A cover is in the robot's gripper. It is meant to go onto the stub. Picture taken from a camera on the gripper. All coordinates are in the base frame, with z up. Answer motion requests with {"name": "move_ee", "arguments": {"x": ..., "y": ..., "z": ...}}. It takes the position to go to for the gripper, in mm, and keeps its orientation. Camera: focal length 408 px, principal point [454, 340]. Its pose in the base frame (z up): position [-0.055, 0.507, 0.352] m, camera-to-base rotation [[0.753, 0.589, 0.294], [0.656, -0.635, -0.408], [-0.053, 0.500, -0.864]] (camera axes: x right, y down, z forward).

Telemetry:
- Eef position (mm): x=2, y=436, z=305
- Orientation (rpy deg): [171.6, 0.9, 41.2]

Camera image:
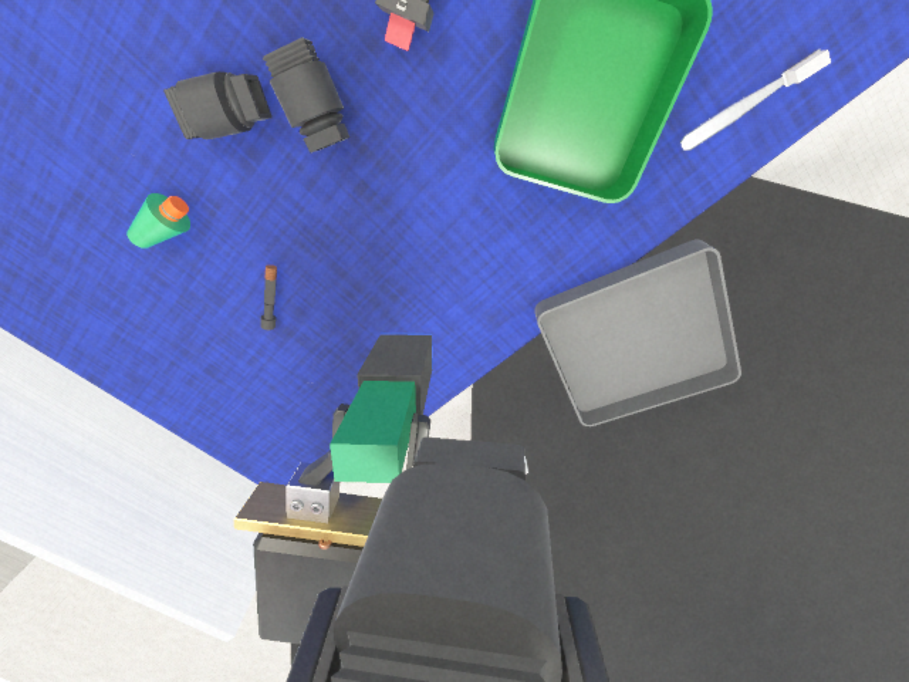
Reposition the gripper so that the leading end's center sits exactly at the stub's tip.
{"name": "move_ee", "arguments": {"x": -20, "y": 410, "z": 299}}
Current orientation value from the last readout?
[171.6, 0.9, 41.2]
